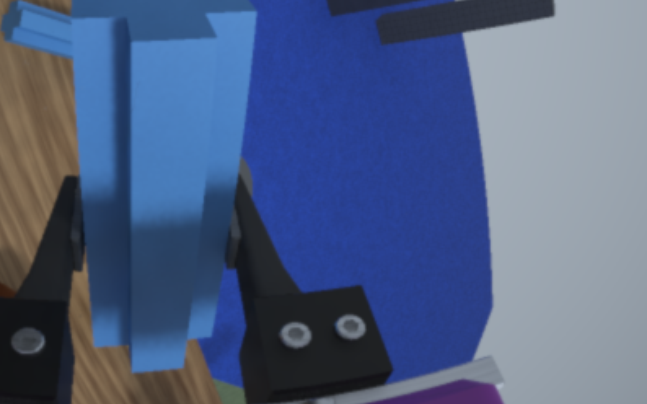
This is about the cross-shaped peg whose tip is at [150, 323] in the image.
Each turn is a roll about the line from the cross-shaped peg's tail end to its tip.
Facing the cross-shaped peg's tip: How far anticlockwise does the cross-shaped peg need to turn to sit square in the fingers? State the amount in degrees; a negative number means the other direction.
5
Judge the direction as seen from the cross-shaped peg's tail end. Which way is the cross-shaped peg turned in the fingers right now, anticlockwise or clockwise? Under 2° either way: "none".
anticlockwise
